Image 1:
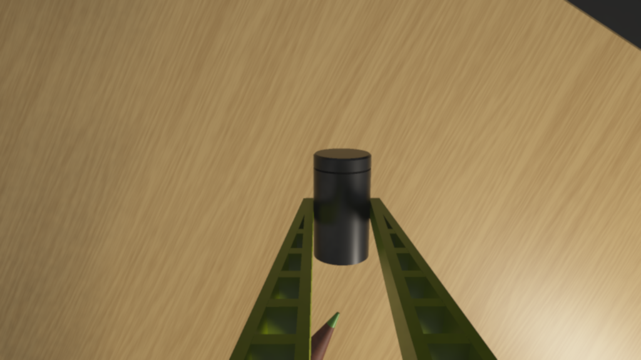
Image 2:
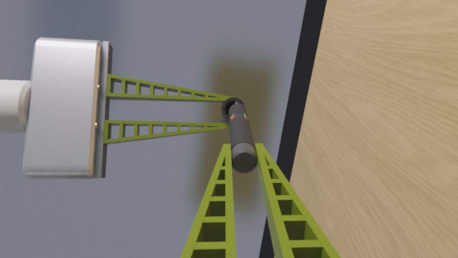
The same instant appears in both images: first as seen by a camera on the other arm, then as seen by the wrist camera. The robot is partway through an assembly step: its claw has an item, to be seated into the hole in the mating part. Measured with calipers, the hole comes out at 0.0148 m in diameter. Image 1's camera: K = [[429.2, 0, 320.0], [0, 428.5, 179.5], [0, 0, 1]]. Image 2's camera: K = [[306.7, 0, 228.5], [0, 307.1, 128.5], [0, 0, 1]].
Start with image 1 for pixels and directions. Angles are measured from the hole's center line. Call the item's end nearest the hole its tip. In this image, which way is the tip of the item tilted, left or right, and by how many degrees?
Right, 29 degrees
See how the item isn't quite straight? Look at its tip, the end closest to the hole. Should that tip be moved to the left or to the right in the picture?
Left
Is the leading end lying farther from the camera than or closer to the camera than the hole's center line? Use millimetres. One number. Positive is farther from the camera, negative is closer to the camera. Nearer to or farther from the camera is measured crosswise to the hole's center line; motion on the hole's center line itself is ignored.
1.9
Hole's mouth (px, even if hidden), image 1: [341, 253]
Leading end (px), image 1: [338, 312]
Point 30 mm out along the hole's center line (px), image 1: [340, 320]
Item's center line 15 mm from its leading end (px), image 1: [320, 340]
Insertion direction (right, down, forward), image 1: [0.00, -0.97, -0.25]
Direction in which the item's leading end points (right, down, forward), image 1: [0.49, -0.84, -0.22]
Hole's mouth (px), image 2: [233, 108]
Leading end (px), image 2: [236, 102]
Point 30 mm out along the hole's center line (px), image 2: [234, 101]
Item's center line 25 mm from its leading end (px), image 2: [237, 112]
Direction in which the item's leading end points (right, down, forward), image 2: [-0.01, -0.36, 0.93]
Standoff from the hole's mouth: 27.6 mm
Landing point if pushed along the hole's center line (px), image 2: [235, 109]
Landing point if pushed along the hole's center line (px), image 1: [339, 251]
